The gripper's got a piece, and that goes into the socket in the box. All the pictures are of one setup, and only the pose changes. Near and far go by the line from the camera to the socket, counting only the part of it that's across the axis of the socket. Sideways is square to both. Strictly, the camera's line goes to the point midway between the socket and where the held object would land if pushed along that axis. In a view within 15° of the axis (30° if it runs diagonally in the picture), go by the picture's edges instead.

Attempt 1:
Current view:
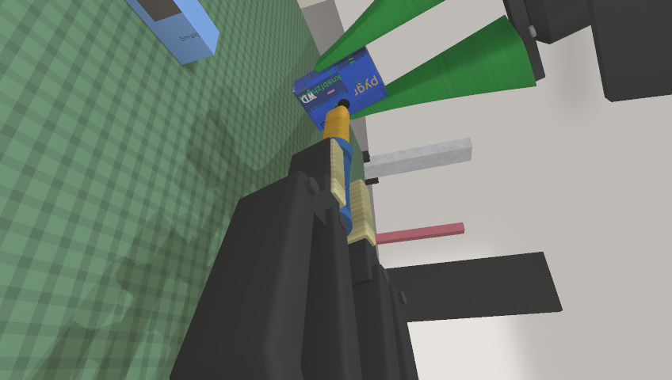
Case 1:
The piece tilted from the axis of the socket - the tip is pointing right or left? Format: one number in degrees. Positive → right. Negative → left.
3.2

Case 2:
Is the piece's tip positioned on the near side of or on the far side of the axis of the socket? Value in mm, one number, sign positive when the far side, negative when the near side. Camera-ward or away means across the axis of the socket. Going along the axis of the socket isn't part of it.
1.6
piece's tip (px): (338, 110)
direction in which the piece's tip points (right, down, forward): [0.04, -0.65, 0.76]

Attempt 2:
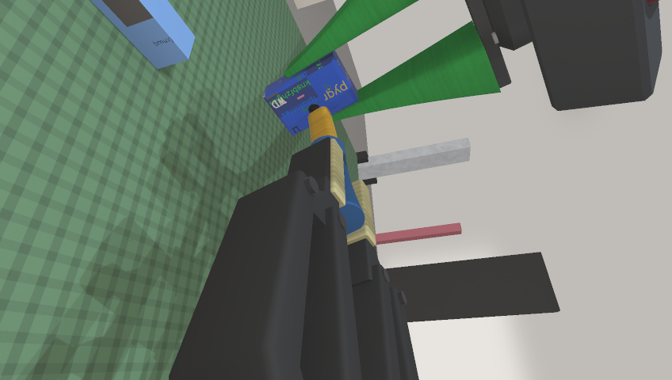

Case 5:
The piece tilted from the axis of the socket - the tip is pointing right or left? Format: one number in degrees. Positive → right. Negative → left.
-6.8
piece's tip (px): (318, 112)
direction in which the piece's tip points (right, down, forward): [-0.13, -0.63, 0.77]

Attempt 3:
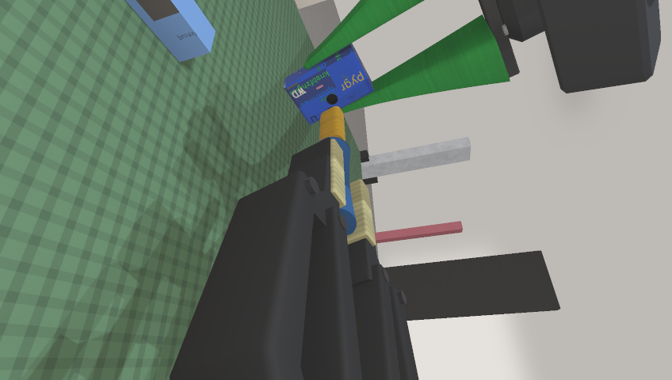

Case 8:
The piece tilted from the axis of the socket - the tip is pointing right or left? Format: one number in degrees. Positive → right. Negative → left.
0.0

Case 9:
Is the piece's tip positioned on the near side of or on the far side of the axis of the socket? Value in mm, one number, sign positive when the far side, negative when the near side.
-0.2
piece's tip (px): (332, 111)
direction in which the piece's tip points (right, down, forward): [-0.01, -0.64, 0.77]

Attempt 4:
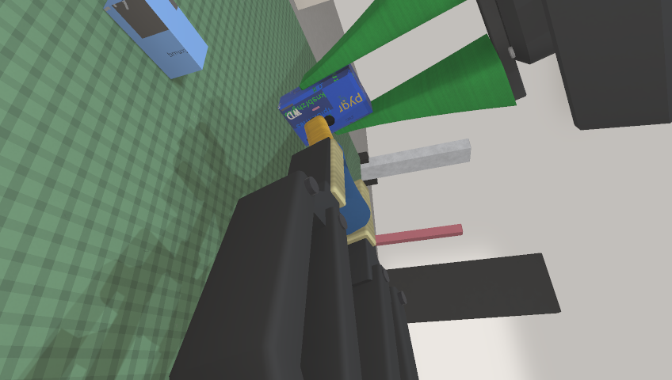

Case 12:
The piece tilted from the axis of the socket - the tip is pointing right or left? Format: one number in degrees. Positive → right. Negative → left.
-9.6

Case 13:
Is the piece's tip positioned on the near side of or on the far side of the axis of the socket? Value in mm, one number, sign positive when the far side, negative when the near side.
0.7
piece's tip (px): (314, 121)
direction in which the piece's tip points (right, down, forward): [-0.19, -0.55, 0.81]

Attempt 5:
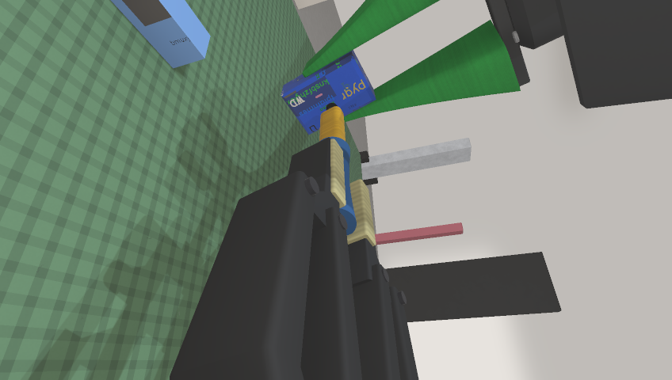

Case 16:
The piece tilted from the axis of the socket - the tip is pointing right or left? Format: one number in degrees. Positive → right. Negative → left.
0.0

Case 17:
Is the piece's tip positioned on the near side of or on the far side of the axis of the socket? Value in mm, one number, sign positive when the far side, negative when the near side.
0.0
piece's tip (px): (332, 111)
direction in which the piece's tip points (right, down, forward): [-0.01, -0.64, 0.77]

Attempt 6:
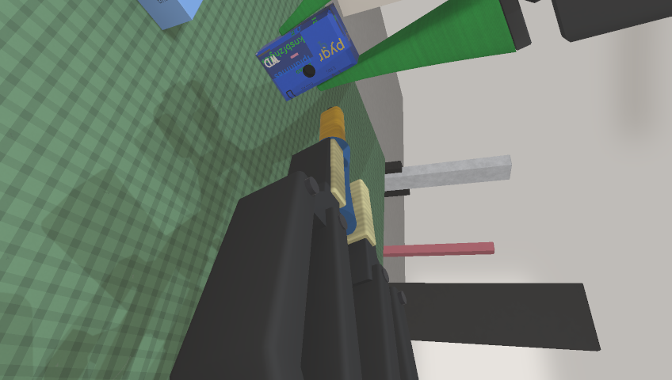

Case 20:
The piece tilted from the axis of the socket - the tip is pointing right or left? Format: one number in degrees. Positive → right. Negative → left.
-7.6

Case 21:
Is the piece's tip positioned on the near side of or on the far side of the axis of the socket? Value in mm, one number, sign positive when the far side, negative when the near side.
15.2
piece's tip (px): (332, 111)
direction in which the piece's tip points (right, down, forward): [-0.01, -0.64, 0.77]

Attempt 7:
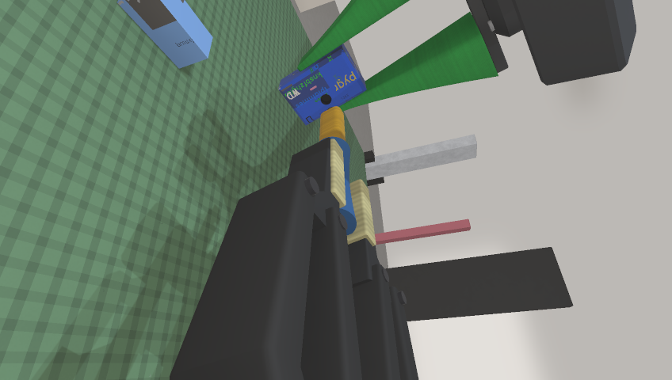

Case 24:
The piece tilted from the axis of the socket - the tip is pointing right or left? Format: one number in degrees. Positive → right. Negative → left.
0.0

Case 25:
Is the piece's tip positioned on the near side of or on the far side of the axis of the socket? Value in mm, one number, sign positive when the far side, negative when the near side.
-2.3
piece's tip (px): (332, 111)
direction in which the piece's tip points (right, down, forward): [-0.01, -0.64, 0.77]

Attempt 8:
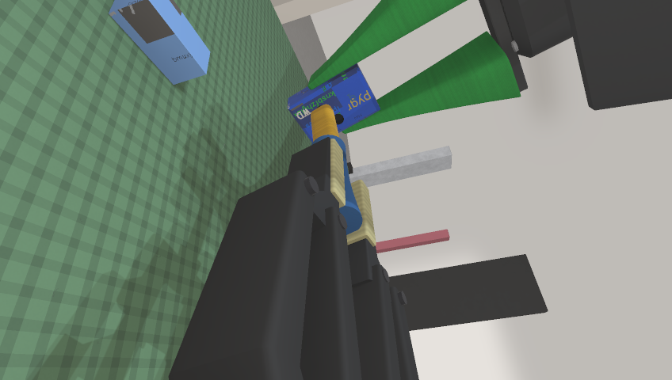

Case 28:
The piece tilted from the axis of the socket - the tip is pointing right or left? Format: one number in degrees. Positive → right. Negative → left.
-1.2

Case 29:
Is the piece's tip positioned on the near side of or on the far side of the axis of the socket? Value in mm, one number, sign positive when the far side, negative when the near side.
-8.3
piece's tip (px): (321, 109)
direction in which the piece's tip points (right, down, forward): [-0.11, -0.64, 0.76]
